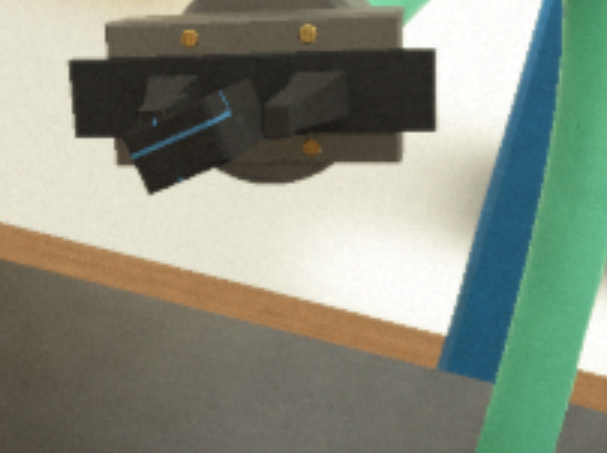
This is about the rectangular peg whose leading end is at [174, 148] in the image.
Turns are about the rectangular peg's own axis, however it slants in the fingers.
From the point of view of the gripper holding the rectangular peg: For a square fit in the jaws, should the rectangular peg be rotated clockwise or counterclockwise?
counterclockwise

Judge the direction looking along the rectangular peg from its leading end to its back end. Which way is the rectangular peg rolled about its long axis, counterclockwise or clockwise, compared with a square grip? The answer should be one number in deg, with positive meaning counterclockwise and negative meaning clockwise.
+22.0

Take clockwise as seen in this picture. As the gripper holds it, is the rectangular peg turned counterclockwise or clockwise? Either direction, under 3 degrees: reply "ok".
counterclockwise
